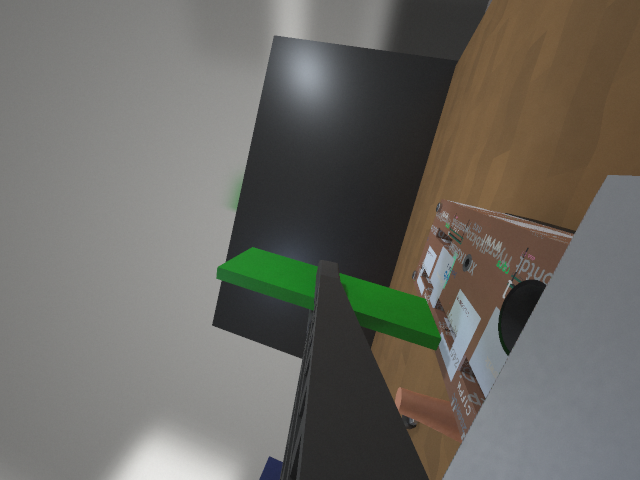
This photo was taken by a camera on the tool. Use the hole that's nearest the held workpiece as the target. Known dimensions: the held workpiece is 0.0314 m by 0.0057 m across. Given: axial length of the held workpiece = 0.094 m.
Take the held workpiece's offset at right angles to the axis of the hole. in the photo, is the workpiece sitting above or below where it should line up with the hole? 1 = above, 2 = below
2
